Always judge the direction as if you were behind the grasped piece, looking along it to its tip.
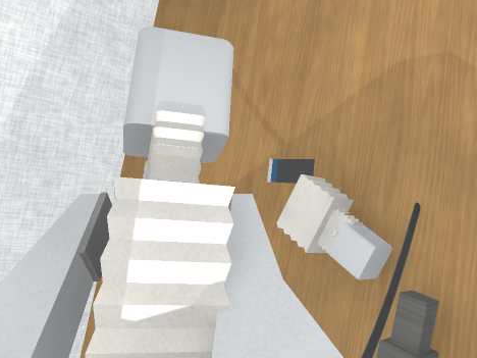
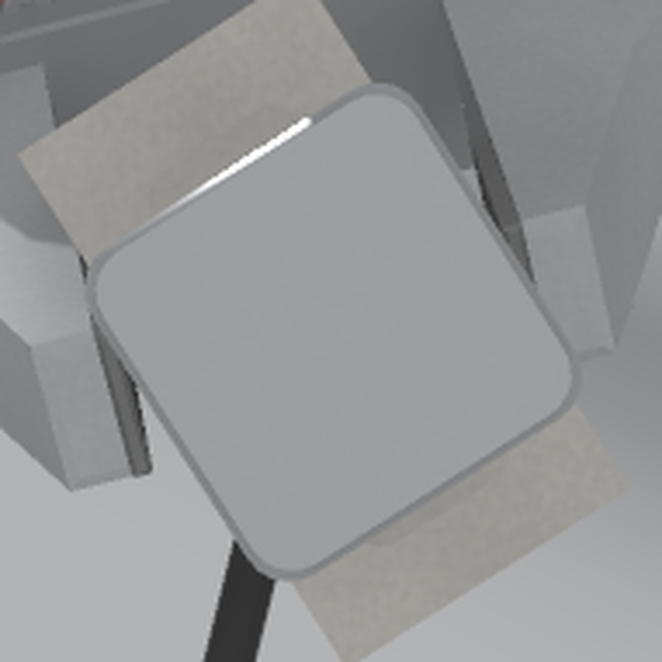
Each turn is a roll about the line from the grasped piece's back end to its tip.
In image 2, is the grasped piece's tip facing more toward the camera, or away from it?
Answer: Toward
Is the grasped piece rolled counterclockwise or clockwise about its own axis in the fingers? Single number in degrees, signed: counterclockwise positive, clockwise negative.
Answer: -18
